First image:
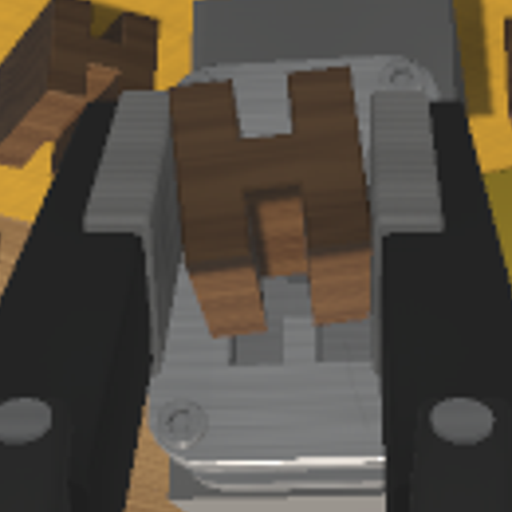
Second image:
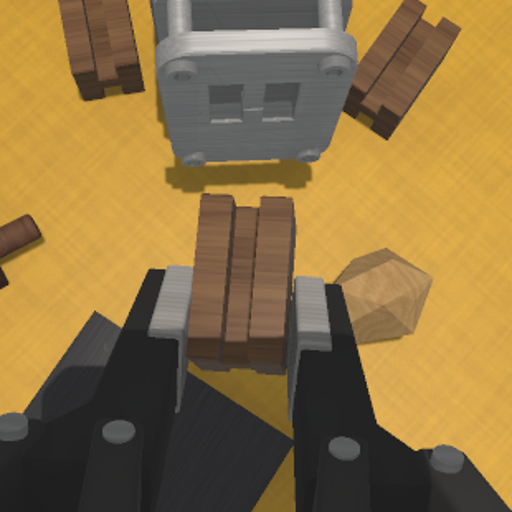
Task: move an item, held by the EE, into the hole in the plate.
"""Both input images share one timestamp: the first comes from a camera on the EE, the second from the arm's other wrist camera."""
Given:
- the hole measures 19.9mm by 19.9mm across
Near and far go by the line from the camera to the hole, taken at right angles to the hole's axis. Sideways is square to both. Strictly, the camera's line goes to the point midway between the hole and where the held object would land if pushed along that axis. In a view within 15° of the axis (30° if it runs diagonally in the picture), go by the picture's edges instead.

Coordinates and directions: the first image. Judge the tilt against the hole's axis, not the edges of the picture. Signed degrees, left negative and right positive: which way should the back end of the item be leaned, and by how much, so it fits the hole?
-5°
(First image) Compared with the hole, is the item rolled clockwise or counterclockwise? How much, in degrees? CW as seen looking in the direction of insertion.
Counterclockwise, 7°
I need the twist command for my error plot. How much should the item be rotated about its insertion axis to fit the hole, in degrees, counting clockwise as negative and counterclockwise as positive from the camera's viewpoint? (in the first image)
-7°
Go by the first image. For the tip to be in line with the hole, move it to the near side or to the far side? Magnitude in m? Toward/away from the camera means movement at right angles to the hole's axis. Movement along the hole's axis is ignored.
Far side, 0.0040 m
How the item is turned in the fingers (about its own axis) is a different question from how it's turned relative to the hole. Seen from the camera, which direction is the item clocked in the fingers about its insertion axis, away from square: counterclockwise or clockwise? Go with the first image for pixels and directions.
counterclockwise
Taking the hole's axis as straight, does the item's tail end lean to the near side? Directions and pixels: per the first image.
Yes
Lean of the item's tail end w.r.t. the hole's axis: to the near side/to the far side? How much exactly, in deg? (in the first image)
Near side, 7°
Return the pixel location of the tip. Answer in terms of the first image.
(281, 254)
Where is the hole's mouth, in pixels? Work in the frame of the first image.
(299, 293)
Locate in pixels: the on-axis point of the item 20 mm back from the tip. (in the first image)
(275, 204)
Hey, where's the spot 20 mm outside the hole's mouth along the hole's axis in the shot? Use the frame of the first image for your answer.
(274, 245)
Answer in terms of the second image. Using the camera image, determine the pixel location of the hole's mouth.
(253, 104)
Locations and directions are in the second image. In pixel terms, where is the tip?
(251, 210)
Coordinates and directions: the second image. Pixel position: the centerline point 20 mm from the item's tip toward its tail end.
(243, 299)
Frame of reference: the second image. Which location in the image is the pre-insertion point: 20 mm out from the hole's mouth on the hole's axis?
(258, 187)
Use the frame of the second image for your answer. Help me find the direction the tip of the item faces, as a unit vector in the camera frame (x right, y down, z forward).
[0.07, -0.97, 0.22]
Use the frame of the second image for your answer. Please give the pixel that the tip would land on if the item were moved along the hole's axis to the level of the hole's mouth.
(244, 97)
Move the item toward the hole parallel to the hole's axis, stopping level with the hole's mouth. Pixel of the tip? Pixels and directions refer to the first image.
(314, 316)
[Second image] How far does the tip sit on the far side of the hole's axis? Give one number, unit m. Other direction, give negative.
-0.0036
